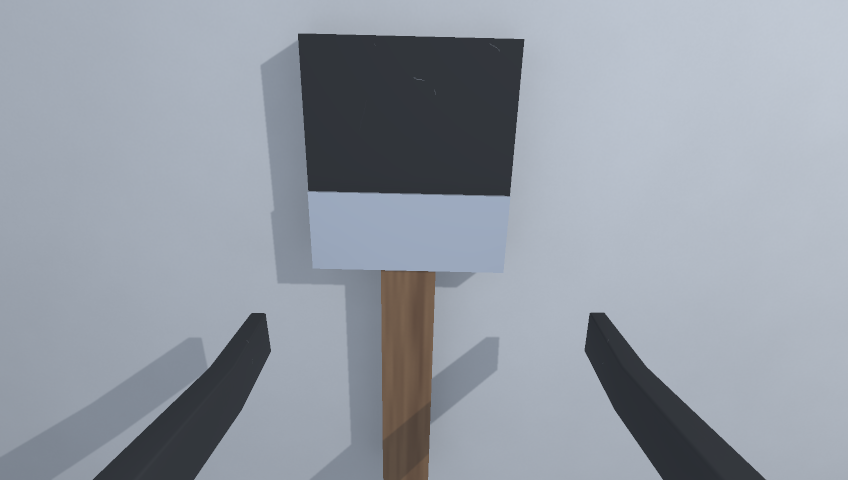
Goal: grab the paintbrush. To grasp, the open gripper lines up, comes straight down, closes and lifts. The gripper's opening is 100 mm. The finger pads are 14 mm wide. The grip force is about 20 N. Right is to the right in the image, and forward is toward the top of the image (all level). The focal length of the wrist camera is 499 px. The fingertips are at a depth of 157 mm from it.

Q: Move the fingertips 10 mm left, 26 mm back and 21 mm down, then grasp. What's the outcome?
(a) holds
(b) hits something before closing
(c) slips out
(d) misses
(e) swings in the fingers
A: a

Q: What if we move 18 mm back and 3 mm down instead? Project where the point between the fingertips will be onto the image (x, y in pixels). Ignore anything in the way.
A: [427, 373]

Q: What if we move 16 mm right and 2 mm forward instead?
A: [477, 327]

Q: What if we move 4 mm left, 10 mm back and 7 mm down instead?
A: [415, 347]

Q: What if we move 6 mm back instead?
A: [427, 349]
